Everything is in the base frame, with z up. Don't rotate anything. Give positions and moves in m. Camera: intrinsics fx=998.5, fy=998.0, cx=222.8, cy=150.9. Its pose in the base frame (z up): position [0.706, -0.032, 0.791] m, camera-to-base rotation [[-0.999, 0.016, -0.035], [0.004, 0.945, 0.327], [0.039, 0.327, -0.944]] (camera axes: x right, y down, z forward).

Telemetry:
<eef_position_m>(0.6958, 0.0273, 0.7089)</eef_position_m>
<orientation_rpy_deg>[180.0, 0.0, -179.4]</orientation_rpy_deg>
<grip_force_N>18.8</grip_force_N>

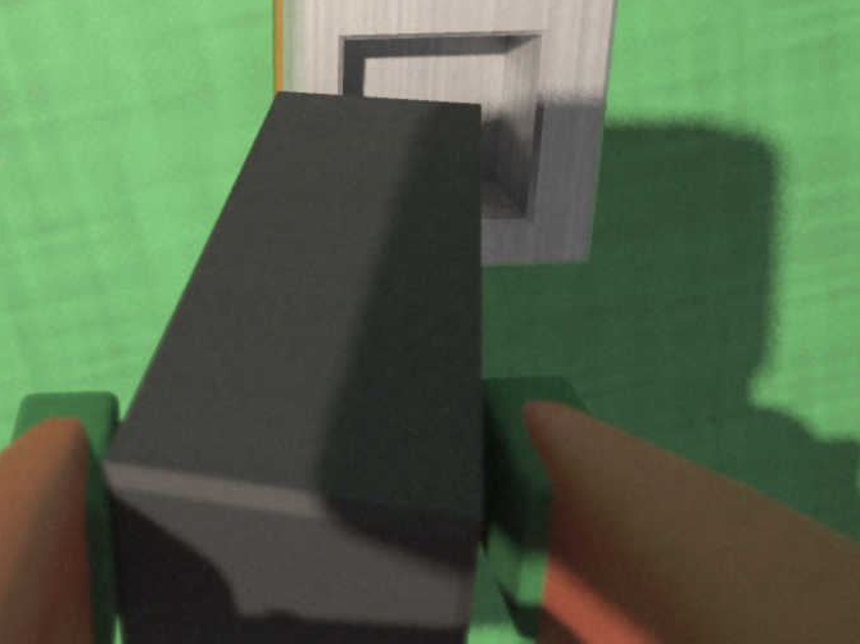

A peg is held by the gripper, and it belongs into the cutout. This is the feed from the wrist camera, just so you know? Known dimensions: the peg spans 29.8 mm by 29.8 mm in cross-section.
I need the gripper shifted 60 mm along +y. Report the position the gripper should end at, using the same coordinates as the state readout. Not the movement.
(0.6958, 0.0873, 0.7089)
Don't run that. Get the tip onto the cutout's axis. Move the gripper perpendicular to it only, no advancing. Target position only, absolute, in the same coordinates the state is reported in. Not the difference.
(0.6843, 0.0217, 0.7089)
